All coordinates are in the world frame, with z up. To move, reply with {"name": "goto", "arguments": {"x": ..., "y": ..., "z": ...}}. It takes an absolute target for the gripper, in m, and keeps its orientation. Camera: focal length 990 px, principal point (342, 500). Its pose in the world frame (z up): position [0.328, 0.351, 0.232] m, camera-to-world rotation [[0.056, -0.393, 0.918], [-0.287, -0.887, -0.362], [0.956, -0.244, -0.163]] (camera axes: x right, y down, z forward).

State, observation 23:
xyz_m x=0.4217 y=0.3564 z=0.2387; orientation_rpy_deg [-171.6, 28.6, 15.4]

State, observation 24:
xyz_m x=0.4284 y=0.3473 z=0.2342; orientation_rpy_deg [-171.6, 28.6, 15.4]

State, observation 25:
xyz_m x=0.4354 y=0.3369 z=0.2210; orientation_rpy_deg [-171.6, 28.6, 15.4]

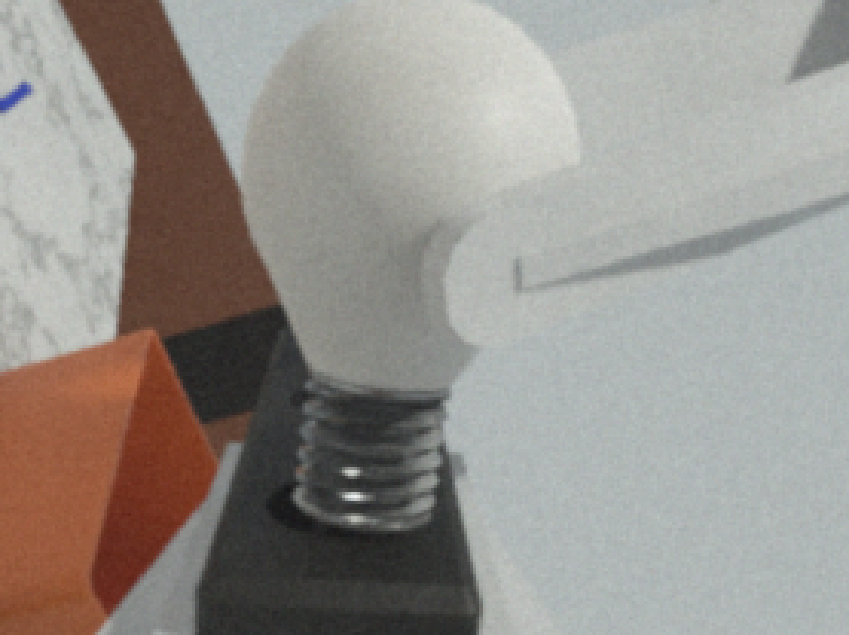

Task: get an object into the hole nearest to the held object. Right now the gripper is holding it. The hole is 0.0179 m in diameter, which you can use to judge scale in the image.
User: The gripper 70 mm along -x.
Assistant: {"name": "goto", "arguments": {"x": 0.3654, "y": 0.3369, "z": 0.2210}}

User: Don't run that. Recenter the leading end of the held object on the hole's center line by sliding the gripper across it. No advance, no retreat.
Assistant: {"name": "goto", "arguments": {"x": 0.4378, "y": 0.3379, "z": 0.2182}}

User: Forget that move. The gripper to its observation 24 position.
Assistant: {"name": "goto", "arguments": {"x": 0.4284, "y": 0.3473, "z": 0.2342}}

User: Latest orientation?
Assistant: [-171.6, 28.6, 15.4]
